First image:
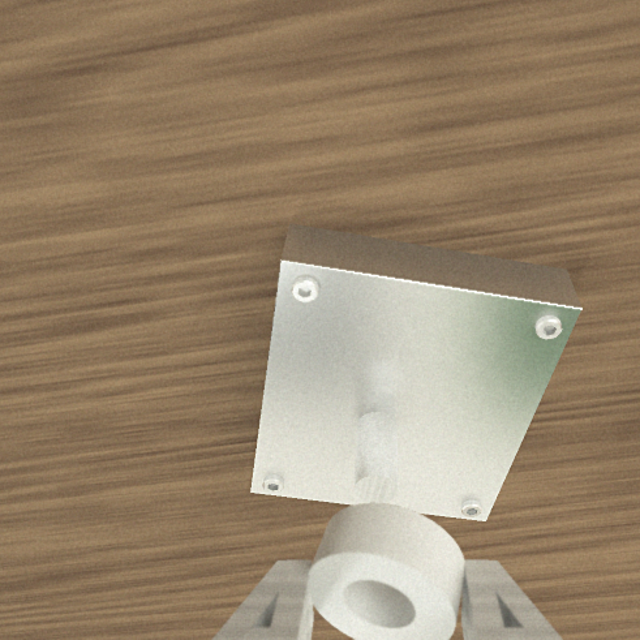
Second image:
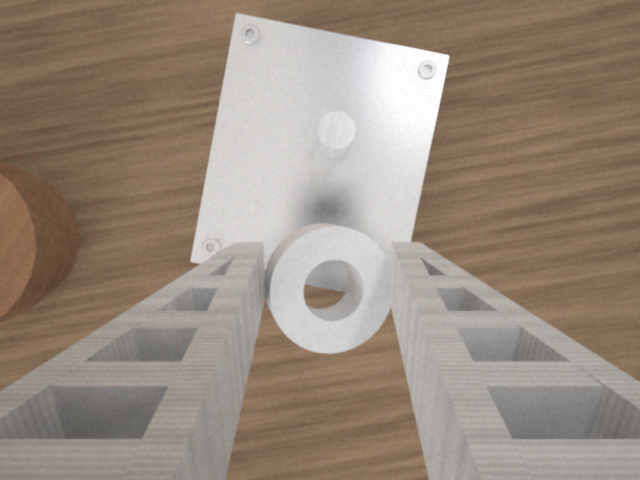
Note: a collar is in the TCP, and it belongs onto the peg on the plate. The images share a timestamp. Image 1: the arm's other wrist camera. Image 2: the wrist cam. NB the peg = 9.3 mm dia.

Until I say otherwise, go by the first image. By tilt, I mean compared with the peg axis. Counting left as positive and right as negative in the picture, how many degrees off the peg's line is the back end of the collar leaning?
15°

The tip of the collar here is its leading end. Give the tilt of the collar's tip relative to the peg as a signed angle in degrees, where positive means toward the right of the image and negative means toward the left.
+15°

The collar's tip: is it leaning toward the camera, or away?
away

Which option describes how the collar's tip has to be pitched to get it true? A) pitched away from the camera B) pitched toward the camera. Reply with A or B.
B

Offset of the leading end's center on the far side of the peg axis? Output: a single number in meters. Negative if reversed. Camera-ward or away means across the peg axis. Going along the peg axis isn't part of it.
-0.0326

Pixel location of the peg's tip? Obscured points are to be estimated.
(375,489)

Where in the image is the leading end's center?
(394,551)

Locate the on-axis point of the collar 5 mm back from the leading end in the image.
(385,584)

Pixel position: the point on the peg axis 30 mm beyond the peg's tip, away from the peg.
(373,636)

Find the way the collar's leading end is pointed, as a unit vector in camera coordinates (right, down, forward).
[0.25, -0.49, 0.83]

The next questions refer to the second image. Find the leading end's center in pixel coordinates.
(321,281)

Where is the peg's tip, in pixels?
(336,130)

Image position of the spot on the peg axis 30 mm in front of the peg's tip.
(340,98)

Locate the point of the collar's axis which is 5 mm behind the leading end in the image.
(329,286)

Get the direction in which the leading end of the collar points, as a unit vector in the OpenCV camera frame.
[-0.25, -0.10, 0.96]

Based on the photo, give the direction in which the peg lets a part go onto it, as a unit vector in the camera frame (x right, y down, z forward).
[0.00, -0.05, 1.00]

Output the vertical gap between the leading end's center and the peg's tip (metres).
0.0350

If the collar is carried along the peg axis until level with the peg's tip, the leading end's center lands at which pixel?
(323,261)

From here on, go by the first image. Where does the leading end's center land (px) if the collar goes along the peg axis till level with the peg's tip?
(392,376)

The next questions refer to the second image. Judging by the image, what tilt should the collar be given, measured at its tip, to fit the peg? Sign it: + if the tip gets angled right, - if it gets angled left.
15°

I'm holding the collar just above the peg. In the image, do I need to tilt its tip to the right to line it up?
Yes

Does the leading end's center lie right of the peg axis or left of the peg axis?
left

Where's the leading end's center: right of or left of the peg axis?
left
